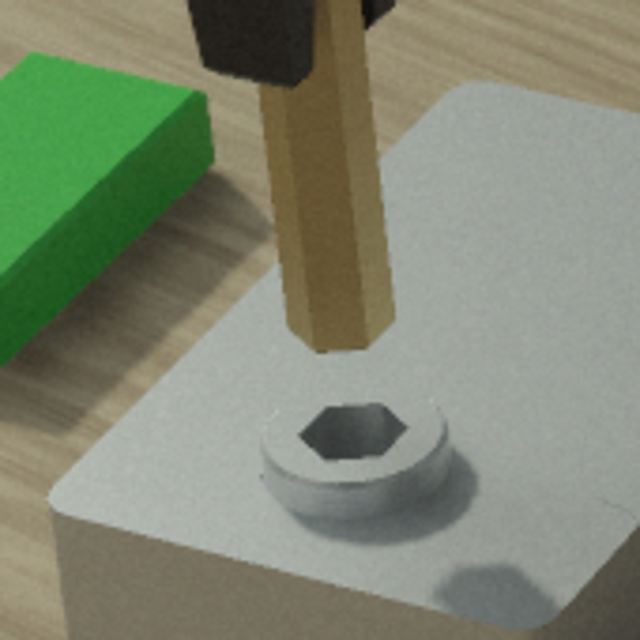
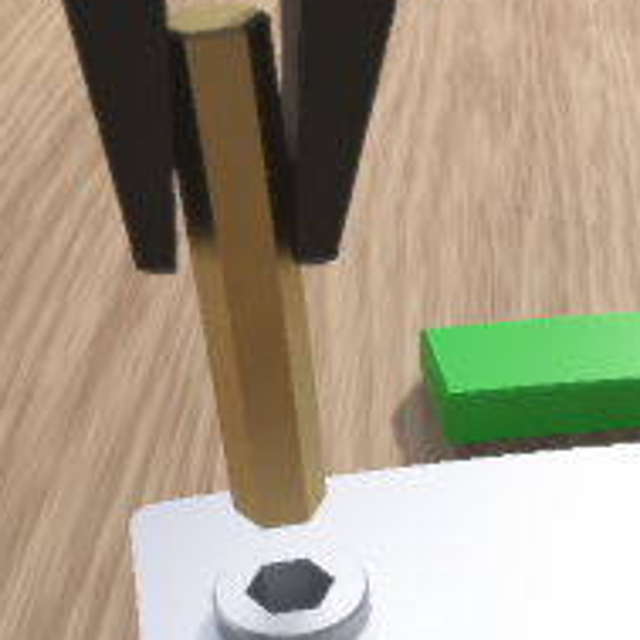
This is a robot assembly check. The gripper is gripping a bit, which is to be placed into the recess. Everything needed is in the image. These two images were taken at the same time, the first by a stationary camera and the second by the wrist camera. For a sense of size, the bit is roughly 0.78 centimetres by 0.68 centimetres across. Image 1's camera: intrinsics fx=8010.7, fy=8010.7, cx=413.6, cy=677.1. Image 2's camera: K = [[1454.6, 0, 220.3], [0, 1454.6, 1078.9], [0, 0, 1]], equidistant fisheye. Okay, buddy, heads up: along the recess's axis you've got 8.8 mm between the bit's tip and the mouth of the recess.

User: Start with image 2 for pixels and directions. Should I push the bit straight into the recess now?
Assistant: Yes. It's lined up and straight, so push it straight in.
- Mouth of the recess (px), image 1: x=353, y=431
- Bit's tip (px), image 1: x=342, y=329
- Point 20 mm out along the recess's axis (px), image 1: x=327, y=197
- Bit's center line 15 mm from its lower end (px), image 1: x=321, y=151
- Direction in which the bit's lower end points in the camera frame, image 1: [0.09, 0.80, 0.59]
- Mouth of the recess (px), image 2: x=290, y=585
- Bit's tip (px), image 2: x=280, y=506
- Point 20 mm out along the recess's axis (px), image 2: x=266, y=394
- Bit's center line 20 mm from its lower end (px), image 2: x=251, y=298
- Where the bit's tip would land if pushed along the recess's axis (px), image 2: x=290, y=585
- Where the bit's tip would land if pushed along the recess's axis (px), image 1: x=353, y=431
